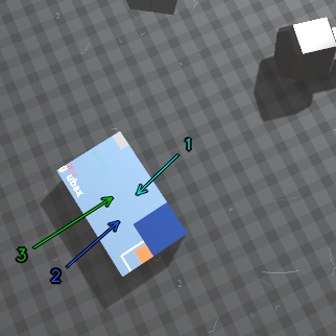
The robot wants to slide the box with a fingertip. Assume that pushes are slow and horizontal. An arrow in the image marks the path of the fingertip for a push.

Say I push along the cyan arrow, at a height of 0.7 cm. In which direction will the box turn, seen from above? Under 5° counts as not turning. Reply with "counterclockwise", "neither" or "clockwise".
neither
